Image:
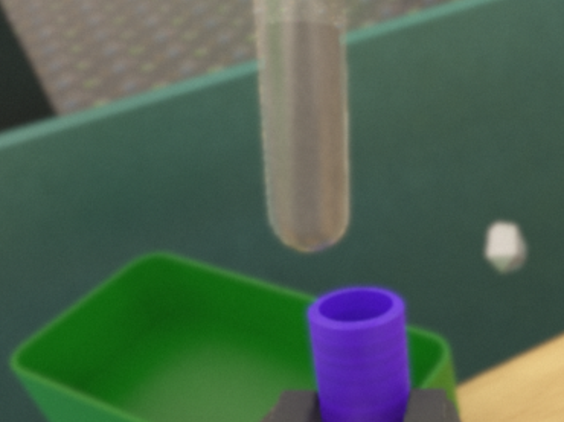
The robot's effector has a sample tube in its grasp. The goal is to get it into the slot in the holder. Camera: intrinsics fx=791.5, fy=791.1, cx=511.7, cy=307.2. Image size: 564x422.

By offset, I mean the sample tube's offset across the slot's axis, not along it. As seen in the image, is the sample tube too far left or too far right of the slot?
Too far left
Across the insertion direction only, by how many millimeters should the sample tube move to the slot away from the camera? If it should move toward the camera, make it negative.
+8 mm
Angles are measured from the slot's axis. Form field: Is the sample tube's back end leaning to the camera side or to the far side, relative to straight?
The back end leans 4.1° to the camera side.
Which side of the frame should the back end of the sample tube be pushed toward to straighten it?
Left
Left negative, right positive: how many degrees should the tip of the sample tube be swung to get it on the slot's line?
4.2°
